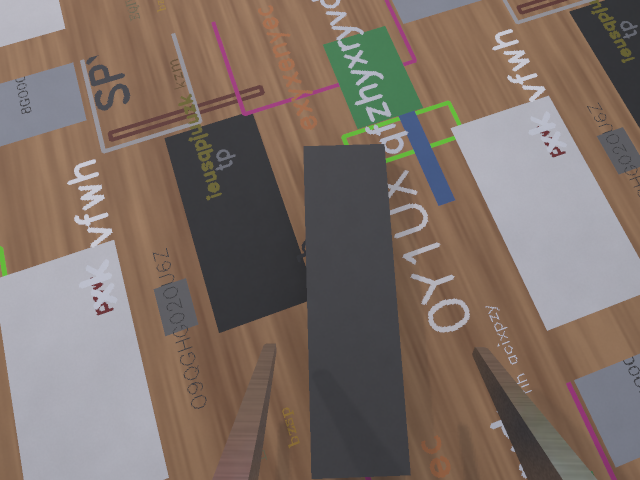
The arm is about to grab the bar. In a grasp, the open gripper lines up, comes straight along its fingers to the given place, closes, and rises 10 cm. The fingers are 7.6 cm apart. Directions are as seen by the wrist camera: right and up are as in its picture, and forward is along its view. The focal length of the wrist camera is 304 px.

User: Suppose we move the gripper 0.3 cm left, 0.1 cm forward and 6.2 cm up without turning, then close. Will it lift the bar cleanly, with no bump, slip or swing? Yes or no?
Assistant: No

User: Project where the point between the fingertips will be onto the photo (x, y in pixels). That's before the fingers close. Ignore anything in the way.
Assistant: (367, 188)

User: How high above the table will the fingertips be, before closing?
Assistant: 4.2 cm
